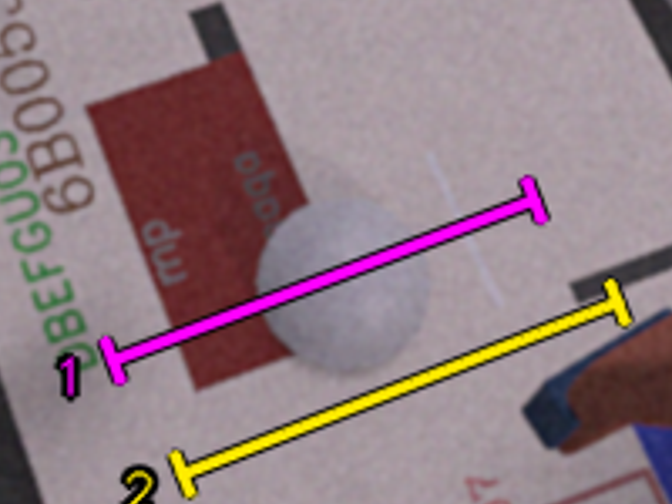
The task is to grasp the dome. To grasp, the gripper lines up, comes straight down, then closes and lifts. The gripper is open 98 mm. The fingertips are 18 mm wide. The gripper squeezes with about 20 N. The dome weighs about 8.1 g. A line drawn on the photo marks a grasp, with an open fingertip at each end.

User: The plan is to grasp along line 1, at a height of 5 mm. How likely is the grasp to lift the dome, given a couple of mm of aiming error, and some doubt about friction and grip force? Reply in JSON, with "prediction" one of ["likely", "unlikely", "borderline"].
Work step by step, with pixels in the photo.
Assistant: Open fingertips: [113, 360] and [534, 200]
Way in: clear.
The fingers overlap it by 14 mm from their tips.
Width at the pads: 35 mm
Once gripped, the pads press on it about 20° from head-on.
Weight: about 8.1 g
Center of mass: [347, 274], 1 mm horizontally from the middle of where it's gripped
The pads can hold that.
Answer: {"prediction": "likely"}
